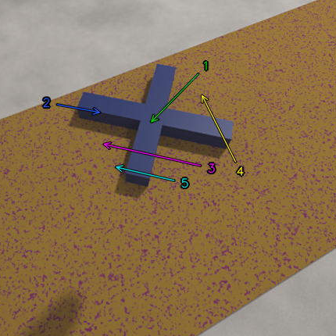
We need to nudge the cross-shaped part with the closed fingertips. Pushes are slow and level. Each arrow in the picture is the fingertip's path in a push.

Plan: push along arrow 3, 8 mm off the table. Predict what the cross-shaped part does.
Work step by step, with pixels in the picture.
The push goes from [200, 165] to [104, 144].
In the picture, it goes mostly left.
The center of mass is at [152, 119].
The push's line passes below the center of mass.
Pushing left, below the center of mass, turns it clockwise.
Answer: It slides, and turns clockwise by about 40° (seen from above).
